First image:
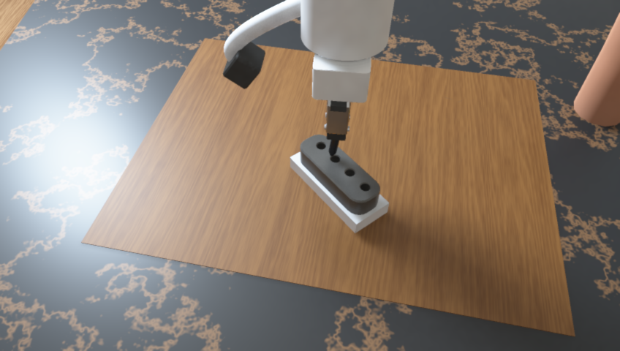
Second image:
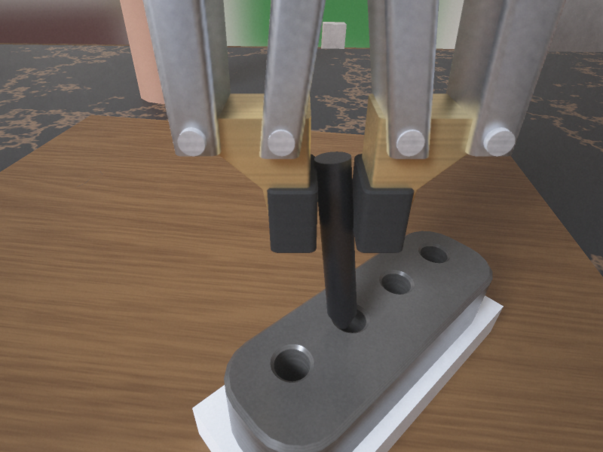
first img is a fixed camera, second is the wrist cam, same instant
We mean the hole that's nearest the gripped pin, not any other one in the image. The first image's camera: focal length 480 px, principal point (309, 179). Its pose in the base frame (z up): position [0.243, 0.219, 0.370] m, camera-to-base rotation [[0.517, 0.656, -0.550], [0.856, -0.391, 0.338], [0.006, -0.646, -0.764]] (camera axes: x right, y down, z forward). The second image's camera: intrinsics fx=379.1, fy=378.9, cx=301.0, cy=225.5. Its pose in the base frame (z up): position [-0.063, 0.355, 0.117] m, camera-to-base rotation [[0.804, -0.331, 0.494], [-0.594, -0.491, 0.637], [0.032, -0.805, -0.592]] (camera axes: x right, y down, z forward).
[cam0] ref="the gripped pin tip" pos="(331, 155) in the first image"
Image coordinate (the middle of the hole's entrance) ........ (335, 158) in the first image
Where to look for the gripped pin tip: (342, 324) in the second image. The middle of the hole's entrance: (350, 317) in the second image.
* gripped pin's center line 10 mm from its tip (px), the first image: (333, 147)
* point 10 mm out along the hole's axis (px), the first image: (335, 151)
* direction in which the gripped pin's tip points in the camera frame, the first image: [-0.15, 0.72, 0.67]
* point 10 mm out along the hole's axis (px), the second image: (354, 292)
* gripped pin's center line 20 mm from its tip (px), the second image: (339, 262)
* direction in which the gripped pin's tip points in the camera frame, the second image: [0.10, 0.87, 0.48]
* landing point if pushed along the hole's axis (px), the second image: (342, 328)
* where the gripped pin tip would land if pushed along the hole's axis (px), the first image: (331, 156)
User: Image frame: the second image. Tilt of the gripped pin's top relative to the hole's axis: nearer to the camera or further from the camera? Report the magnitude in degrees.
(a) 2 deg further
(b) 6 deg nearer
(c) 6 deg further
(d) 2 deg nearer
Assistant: c
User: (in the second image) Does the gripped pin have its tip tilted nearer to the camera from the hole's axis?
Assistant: yes
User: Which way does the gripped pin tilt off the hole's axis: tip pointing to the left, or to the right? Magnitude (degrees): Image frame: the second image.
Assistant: 9 deg right
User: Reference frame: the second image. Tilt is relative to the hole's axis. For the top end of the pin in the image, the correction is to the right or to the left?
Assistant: right
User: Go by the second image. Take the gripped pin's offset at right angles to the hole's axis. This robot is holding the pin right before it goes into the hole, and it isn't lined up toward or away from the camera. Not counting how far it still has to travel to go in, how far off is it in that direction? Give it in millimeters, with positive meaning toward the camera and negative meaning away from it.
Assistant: +4.3 mm
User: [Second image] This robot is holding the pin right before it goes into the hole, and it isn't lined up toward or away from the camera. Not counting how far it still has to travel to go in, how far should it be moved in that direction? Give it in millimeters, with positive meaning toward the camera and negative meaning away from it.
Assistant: -4.3 mm
